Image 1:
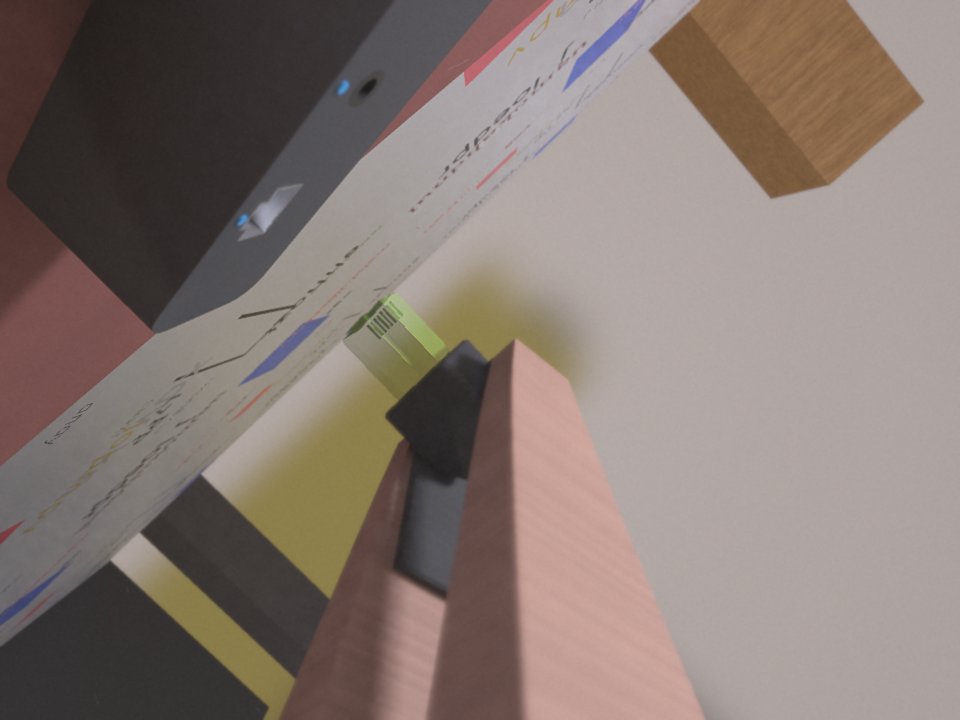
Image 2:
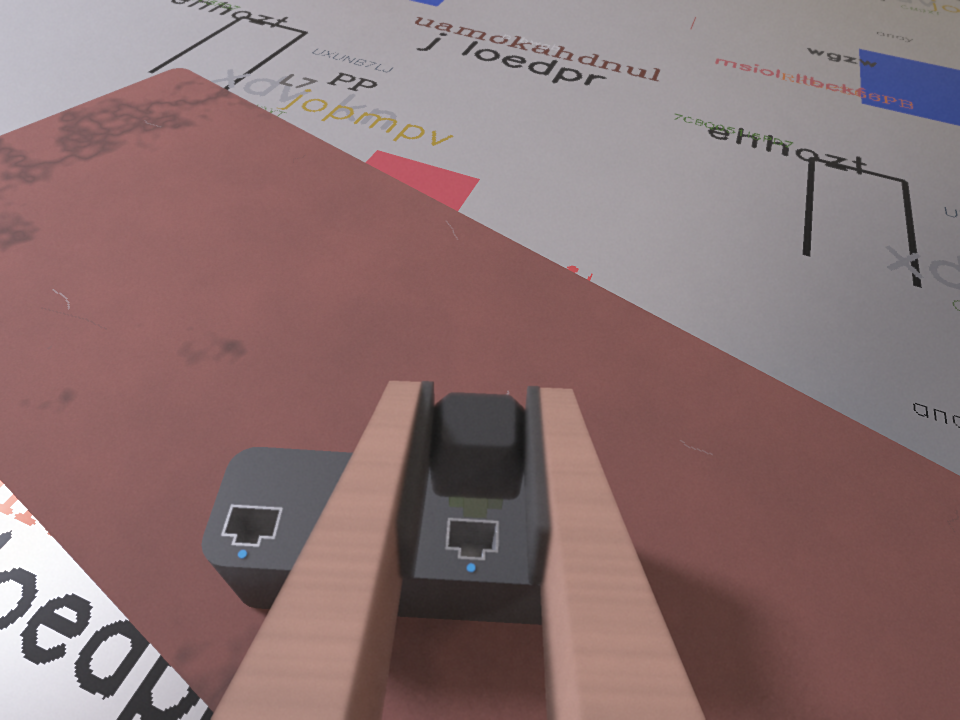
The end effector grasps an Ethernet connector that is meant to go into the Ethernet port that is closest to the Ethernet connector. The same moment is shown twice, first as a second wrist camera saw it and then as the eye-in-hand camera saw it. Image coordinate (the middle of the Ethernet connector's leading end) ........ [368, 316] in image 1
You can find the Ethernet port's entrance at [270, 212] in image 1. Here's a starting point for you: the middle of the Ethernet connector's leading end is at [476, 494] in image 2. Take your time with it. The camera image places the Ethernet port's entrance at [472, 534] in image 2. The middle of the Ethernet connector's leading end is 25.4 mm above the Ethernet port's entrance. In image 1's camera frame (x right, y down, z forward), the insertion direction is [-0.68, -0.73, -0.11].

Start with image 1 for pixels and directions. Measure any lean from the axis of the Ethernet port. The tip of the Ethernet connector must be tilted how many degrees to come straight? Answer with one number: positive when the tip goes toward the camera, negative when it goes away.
+4°
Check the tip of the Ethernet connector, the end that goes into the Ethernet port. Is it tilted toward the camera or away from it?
Away from it
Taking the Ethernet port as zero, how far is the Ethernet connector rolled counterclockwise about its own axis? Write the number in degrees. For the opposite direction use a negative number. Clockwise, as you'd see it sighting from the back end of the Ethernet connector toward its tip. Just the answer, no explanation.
0
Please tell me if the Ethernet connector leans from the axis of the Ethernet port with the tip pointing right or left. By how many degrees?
0 degrees
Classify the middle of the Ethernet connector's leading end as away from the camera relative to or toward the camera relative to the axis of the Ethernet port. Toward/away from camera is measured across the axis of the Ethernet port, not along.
toward
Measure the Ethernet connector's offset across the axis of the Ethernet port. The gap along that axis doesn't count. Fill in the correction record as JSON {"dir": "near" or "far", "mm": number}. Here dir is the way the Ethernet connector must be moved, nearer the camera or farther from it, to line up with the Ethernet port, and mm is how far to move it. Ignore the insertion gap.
{"dir": "far", "mm": 1.0}
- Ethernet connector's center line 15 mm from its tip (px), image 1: [425, 375]
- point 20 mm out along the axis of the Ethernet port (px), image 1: [348, 294]
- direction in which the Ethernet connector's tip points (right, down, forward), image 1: [-0.69, -0.73, -0.04]
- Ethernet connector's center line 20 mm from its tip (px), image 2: [477, 454]
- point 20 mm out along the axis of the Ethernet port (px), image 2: [476, 501]
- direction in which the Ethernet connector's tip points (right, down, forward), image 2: [-0.02, 0.58, 0.81]
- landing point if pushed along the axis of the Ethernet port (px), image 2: [470, 538]
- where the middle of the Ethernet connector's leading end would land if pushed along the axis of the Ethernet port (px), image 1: [268, 211]
